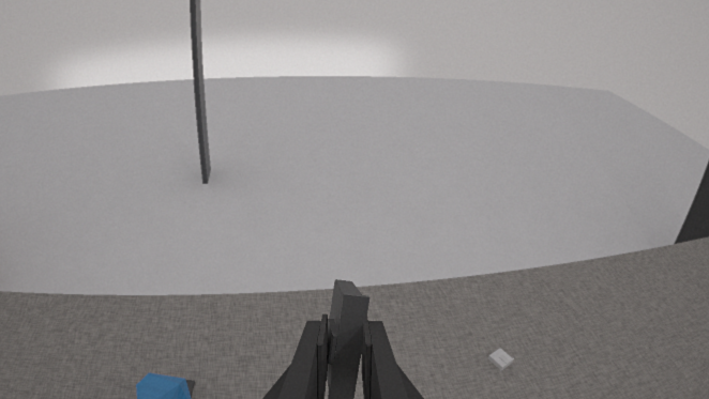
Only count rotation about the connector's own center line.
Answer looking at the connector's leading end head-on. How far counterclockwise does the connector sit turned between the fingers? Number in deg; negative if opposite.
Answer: 8
